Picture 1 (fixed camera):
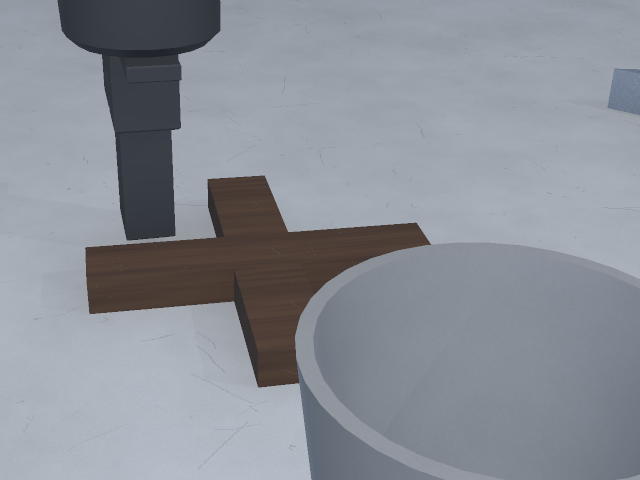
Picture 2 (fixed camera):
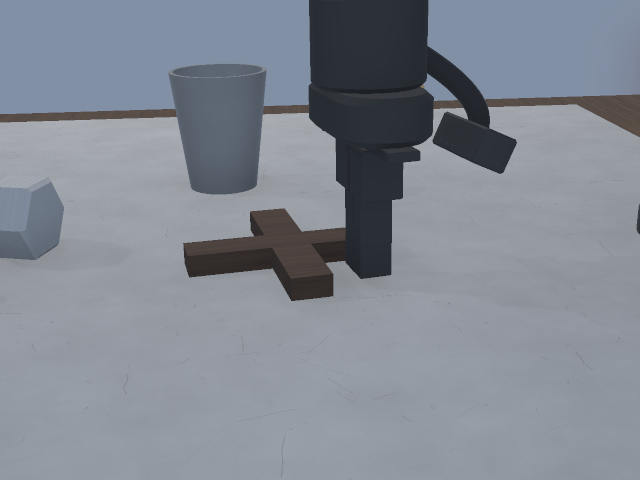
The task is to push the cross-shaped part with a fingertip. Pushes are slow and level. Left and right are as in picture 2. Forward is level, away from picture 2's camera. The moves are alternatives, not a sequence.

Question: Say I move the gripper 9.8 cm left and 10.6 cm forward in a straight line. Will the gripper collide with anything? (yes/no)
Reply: yes

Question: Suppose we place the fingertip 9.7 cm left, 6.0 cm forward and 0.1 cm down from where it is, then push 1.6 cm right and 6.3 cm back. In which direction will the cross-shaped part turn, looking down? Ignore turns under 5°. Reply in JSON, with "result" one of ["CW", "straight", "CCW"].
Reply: {"result": "CCW"}

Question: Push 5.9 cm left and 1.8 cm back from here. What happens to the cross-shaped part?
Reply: It slides, and turns clockwise by about 30° (seen from above).

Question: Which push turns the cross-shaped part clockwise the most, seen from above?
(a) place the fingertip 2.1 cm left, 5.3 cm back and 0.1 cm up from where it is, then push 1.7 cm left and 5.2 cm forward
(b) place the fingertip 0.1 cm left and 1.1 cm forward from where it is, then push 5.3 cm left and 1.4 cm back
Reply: (b)

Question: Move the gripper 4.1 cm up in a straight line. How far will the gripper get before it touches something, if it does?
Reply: All the way

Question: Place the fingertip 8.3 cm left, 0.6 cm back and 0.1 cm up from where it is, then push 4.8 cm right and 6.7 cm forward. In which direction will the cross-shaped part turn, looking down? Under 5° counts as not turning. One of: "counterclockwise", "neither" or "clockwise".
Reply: neither
